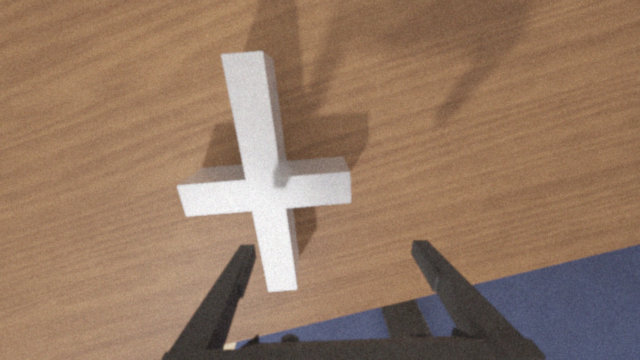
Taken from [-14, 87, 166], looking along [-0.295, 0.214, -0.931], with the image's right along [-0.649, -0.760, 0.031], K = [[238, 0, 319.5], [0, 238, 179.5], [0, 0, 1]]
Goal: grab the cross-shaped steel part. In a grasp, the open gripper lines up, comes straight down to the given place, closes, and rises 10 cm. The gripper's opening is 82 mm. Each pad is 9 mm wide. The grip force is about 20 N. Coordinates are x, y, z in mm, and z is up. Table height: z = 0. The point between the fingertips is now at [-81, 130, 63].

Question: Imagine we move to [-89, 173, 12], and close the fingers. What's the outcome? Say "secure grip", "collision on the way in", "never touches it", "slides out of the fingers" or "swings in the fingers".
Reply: swings in the fingers

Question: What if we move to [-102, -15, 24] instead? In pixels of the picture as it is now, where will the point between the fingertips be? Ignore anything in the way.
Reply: [546, 89]

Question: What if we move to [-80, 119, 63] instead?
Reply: [348, 236]

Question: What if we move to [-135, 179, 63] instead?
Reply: [327, 343]

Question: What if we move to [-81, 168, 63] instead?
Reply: [281, 286]

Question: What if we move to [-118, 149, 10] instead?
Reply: [338, 249]

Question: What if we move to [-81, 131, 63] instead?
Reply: [331, 250]

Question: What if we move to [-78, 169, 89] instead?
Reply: [267, 328]

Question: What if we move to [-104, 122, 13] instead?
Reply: [356, 218]
